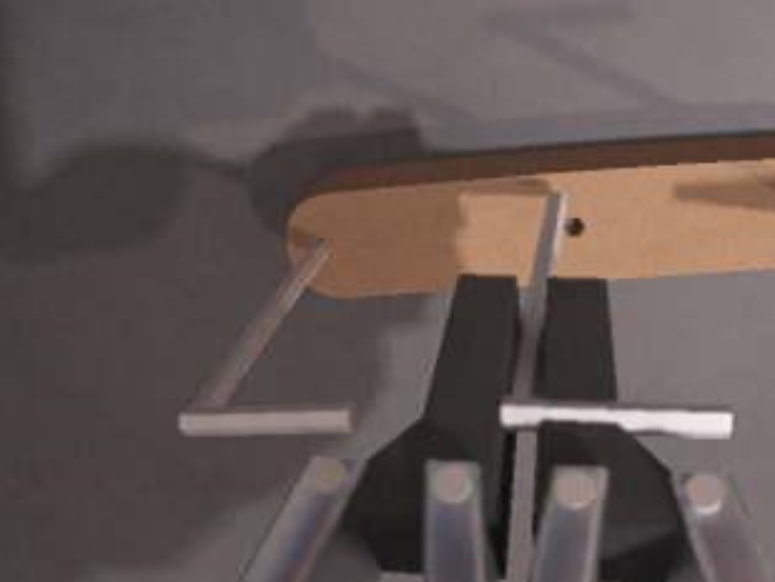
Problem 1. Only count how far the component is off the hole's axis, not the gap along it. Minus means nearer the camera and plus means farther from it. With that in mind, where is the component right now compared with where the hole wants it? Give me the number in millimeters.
-8 mm
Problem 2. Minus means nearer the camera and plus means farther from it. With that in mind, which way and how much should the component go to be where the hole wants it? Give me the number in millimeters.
+8 mm
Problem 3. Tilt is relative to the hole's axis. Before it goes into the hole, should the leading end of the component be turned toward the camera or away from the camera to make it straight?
away
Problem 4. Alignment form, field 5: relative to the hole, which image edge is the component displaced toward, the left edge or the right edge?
Left edge
